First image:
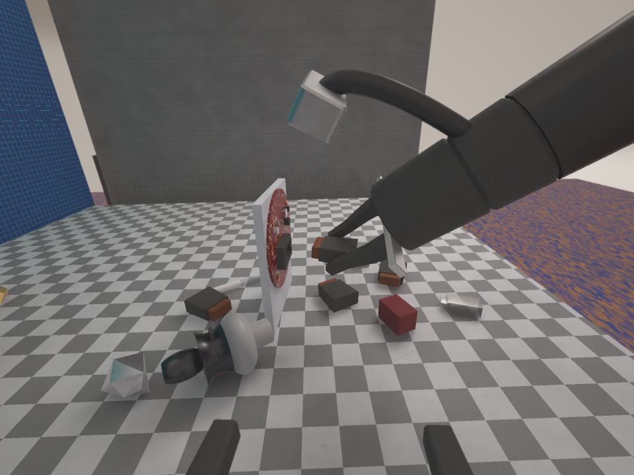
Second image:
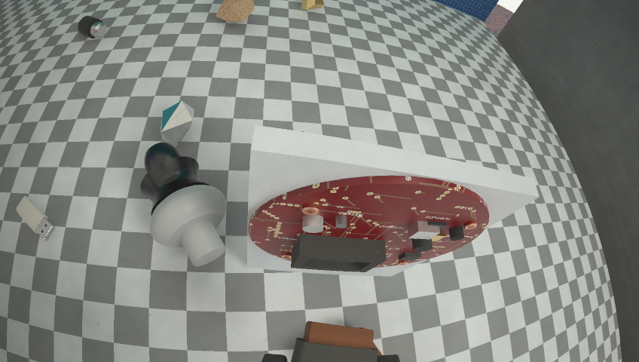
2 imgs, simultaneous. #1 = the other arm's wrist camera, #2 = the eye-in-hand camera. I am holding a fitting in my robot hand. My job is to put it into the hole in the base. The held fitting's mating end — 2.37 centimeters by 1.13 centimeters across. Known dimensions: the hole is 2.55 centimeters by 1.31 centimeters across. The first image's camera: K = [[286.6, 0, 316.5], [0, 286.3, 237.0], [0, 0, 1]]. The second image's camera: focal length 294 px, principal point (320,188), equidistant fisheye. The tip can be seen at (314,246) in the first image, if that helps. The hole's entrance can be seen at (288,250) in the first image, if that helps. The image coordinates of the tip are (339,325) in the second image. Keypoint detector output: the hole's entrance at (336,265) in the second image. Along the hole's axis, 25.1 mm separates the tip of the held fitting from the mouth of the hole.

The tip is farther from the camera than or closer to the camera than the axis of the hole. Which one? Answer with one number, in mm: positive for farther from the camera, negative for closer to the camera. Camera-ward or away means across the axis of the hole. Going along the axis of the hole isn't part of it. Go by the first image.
-2

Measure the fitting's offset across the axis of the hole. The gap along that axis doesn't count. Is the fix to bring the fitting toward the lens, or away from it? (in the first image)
Away from the lens, 2 mm.

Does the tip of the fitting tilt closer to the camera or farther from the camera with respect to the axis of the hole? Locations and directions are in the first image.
farther

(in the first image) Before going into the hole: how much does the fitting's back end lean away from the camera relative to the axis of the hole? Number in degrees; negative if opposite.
-5

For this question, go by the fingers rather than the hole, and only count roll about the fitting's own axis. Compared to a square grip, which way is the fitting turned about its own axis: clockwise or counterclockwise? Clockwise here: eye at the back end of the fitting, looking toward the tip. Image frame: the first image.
clockwise

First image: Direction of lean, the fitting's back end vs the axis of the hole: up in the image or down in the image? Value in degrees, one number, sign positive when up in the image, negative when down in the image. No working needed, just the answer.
-7

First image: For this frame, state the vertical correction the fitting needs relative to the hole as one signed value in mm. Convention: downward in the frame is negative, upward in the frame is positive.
-4 mm

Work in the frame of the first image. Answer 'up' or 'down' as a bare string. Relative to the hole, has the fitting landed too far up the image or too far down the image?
up
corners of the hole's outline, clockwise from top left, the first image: (290,239), (291,251), (286,263), (285,250)
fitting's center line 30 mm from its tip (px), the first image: (345,251)
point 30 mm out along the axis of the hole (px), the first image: (319,251)
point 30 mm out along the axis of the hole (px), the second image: (336,338)
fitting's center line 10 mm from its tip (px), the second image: (335,351)
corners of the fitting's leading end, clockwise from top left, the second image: (308,320), (362,328), (372,329), (313,322)
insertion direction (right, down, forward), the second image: [0.01, -0.88, 0.47]
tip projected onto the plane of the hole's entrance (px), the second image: (339,262)
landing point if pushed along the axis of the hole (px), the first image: (288,246)

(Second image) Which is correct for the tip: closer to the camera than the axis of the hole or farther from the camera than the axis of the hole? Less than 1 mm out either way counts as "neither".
closer

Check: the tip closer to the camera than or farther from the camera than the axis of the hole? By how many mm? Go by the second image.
closer, 5 mm
